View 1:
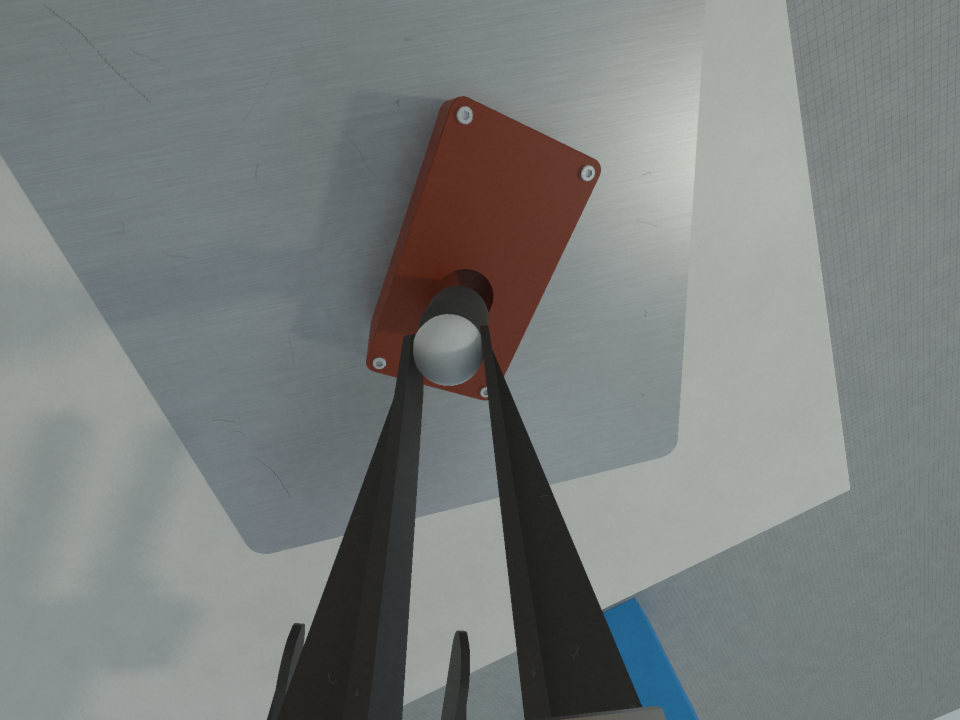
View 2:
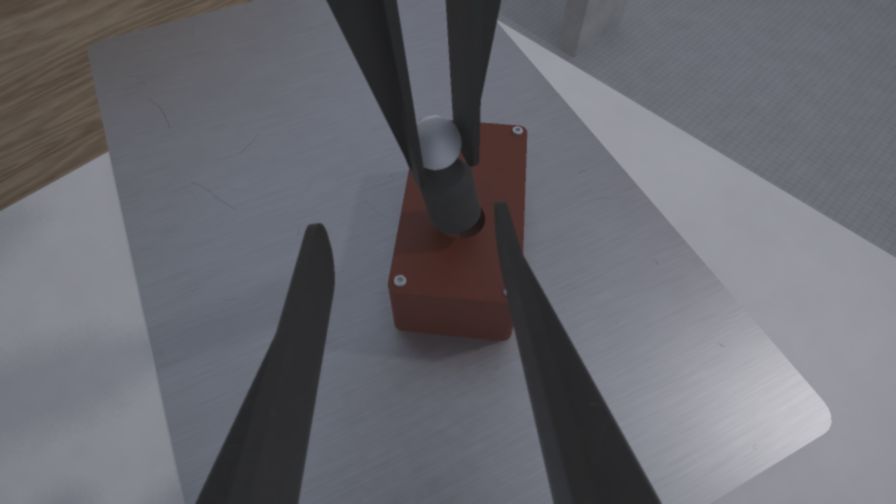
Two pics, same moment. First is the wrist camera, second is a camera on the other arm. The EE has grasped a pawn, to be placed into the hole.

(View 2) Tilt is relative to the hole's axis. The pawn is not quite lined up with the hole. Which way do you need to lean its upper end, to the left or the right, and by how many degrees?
To the right, 13°

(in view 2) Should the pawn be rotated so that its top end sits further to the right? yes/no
yes

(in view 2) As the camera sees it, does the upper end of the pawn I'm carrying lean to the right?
No

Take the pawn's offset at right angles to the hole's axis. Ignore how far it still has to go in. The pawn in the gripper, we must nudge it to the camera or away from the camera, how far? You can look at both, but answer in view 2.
Away from the camera, 4.9 mm.

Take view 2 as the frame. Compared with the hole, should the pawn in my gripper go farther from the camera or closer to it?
It should go farther from the camera.

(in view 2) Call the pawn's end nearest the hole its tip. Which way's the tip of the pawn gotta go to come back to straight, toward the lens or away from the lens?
Away

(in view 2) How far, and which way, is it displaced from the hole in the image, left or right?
2.3 mm left

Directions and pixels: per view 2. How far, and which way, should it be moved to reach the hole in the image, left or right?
2.3 mm right

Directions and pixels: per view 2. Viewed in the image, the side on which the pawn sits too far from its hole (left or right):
Left
